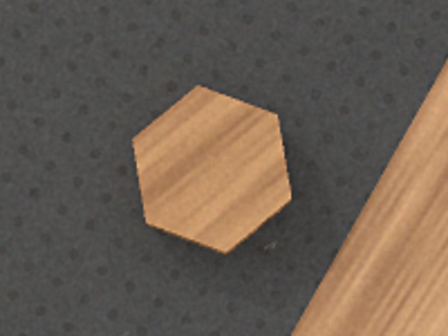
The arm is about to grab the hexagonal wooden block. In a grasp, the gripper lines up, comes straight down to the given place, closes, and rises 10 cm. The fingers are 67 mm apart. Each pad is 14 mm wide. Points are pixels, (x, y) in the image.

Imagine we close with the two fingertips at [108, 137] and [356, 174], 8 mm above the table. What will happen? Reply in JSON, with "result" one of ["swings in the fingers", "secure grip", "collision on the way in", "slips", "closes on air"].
{"result": "secure grip"}
